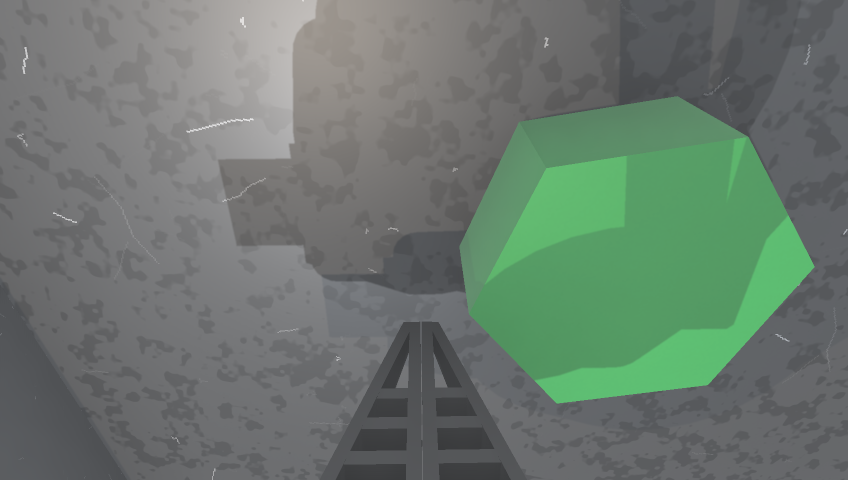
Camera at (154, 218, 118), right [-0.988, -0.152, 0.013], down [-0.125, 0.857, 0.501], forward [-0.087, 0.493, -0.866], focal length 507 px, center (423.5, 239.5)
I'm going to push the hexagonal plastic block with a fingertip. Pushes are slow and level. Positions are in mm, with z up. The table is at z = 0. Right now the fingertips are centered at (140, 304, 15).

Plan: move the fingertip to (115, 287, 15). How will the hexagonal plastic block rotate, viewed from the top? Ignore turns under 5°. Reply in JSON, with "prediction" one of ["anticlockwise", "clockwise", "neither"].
{"prediction": "neither"}
